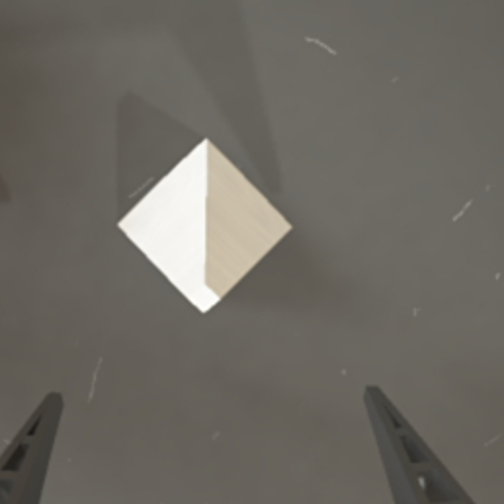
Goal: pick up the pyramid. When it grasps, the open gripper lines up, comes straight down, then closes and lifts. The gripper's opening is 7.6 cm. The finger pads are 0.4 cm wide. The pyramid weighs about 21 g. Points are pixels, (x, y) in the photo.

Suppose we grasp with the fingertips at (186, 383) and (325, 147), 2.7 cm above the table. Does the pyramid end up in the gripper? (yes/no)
no
